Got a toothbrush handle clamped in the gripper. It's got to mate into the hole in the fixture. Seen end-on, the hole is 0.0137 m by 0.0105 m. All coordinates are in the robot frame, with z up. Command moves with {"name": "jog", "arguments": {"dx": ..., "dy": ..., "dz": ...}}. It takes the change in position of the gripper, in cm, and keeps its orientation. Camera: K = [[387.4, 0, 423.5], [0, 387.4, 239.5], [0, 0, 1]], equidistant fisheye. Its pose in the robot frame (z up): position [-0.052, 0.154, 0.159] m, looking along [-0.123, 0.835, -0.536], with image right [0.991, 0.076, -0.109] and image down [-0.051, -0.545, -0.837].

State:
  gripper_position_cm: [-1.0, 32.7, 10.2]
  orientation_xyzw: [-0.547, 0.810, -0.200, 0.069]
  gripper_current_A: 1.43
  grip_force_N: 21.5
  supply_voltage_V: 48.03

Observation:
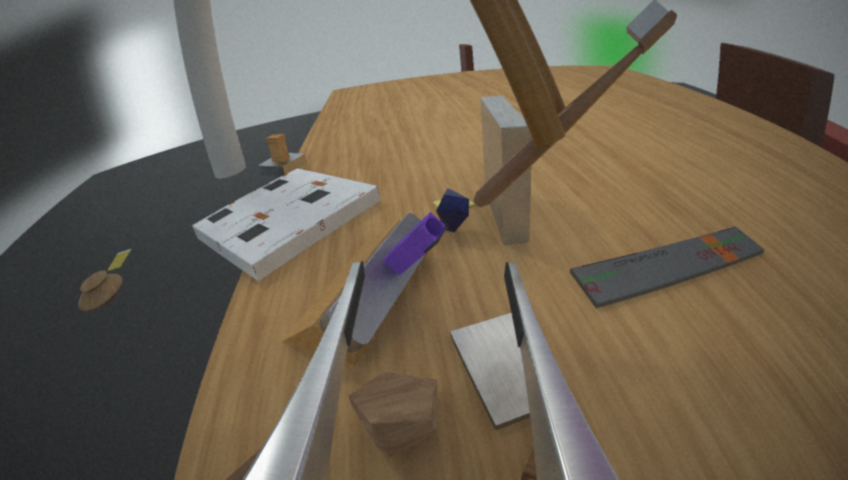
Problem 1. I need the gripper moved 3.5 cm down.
{"name": "jog", "arguments": {"dx": 0.0, "dy": 0.0, "dz": -3.5}}
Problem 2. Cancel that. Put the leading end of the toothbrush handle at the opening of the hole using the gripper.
{"name": "jog", "arguments": {"dx": -2.4, "dy": 0.7, "dz": -1.7}}
